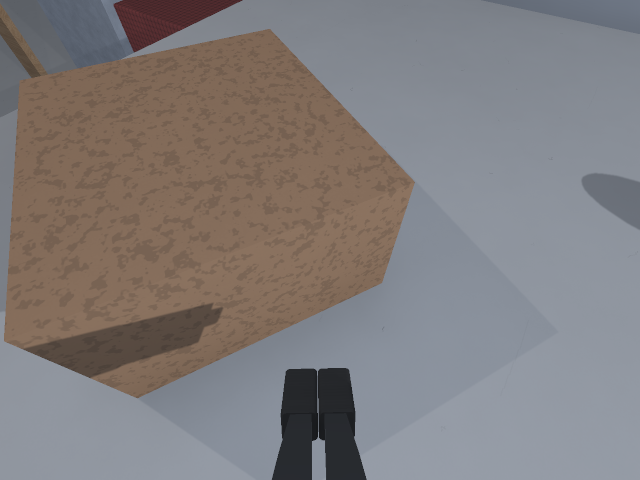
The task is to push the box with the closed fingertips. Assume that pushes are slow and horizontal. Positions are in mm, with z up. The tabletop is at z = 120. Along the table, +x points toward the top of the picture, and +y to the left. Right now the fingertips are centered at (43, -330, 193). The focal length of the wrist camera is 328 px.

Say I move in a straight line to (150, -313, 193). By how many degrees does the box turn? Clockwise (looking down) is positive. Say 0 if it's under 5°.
-20

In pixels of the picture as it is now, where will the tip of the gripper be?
(282, 148)

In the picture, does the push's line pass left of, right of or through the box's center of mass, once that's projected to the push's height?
Right of it
